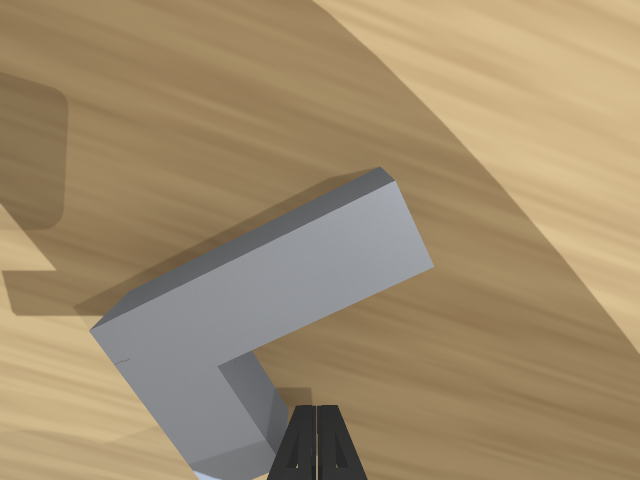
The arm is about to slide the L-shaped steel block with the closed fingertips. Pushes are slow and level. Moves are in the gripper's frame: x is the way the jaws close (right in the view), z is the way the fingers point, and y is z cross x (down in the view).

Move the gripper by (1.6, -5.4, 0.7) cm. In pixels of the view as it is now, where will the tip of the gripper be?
(380, 237)

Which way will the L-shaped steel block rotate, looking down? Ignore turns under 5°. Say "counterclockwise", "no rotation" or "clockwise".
counterclockwise

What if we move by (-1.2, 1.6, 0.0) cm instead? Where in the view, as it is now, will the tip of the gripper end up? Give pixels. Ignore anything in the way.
(278, 455)

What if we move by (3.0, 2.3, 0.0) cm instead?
(413, 470)
